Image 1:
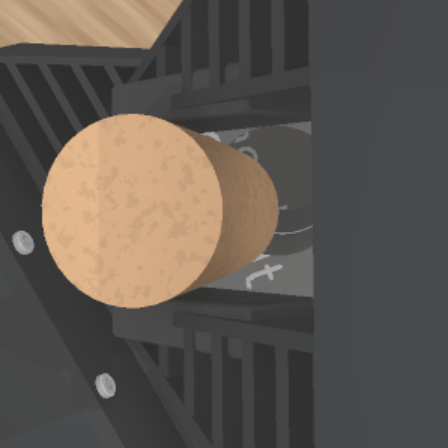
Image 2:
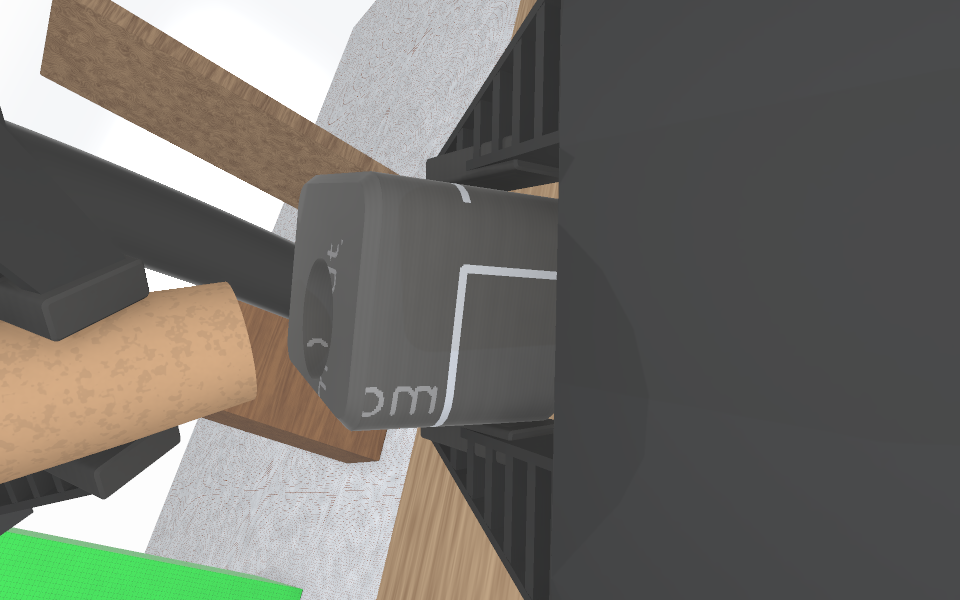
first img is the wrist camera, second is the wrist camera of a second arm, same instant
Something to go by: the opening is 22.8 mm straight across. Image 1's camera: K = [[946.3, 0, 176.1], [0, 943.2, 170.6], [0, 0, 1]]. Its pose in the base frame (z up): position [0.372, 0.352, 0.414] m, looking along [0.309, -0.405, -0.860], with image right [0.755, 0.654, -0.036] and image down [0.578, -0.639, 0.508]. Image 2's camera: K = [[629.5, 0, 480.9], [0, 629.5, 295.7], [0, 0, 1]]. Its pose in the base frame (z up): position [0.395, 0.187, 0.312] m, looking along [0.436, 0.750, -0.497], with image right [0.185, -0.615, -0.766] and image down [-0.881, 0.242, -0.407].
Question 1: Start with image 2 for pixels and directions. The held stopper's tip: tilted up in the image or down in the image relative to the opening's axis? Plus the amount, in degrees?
up, 15°

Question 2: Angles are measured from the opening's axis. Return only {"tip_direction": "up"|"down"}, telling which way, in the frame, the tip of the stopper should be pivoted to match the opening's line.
{"tip_direction": "down"}

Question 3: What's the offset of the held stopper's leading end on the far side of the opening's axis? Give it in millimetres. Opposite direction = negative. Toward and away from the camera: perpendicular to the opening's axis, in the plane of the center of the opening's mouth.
-7

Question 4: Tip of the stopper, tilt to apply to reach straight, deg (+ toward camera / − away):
2°

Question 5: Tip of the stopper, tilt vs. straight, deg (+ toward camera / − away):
-2°

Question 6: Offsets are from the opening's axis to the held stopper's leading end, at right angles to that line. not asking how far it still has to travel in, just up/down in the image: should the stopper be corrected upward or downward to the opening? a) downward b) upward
b

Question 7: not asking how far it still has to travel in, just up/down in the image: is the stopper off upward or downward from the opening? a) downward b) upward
a
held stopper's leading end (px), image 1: (216,209)
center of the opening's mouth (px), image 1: (276,191)
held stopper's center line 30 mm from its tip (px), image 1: (151,210)
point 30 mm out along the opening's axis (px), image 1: (262,232)
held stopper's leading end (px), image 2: (239,340)
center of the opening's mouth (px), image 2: (316,318)
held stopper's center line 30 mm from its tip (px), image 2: (19,392)
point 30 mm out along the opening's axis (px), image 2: (132,312)
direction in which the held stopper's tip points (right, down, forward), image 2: [0.84, -0.21, 0.50]
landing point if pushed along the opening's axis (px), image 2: (325,342)
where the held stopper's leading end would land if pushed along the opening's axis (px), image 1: (227,192)

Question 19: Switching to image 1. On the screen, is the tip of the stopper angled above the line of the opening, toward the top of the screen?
No

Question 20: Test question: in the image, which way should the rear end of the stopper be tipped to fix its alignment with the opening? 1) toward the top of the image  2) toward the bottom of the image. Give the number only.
2
